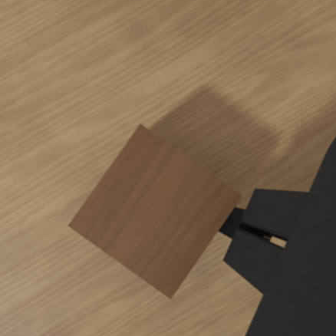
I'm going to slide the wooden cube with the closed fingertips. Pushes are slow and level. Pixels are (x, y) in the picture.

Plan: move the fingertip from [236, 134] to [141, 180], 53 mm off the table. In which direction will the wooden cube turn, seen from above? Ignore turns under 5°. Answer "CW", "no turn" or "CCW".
CCW

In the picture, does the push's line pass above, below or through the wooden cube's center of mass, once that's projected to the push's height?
Above it

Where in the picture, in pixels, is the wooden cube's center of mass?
[151, 206]

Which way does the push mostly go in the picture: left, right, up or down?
left
